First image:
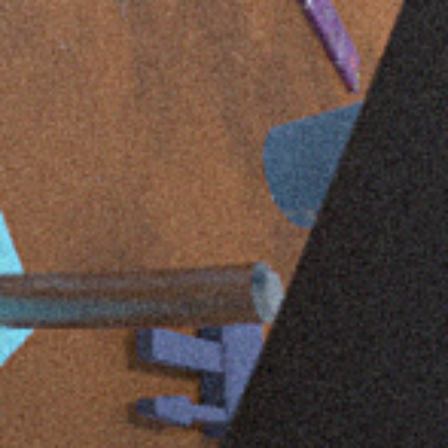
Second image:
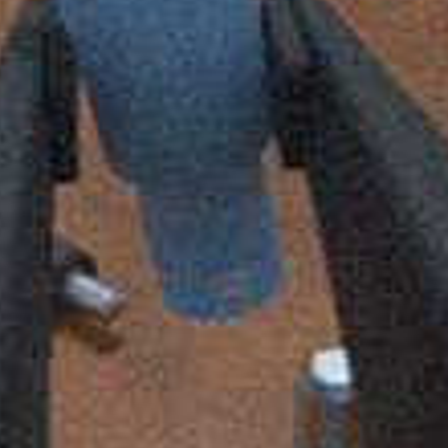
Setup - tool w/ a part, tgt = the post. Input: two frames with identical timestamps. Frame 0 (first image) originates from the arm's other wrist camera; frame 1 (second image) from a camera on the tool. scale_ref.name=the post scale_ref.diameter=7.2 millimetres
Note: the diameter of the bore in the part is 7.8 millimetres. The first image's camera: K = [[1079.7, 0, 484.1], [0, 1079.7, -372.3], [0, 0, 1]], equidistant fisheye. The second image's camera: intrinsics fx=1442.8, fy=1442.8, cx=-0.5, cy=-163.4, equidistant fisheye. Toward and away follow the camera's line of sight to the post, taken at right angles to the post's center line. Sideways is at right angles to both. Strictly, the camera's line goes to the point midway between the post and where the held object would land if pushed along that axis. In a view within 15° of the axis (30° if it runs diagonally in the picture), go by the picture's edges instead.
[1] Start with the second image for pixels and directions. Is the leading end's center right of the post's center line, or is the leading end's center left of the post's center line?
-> Left
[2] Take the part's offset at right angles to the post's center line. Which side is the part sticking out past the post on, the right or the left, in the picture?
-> left
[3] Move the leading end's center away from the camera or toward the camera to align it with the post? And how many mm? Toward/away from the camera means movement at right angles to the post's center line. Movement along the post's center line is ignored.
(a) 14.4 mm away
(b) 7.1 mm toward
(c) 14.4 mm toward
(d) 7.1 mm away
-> b
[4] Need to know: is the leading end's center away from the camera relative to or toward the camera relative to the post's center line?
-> Away
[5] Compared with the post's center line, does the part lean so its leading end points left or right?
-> Right
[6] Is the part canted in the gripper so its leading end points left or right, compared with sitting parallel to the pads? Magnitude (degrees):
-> 10.1° right
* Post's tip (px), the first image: [274, 291]
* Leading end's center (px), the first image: [290, 177]
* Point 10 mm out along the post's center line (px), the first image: [360, 283]
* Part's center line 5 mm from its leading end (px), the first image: [330, 166]
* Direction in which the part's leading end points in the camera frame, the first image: [-0.91, 0.40, 0.13]
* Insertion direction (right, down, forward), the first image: [-0.97, 0.24, 0.07]
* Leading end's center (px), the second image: [222, 283]
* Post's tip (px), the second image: [335, 366]
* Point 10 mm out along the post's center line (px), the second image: [340, 278]
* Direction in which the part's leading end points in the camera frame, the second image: [0.25, 0.93, 0.28]
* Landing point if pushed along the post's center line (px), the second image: [222, 319]
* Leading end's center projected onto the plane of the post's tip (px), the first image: [254, 181]
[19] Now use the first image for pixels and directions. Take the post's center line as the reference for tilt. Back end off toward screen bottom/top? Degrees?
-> Toward screen top, 6.8°
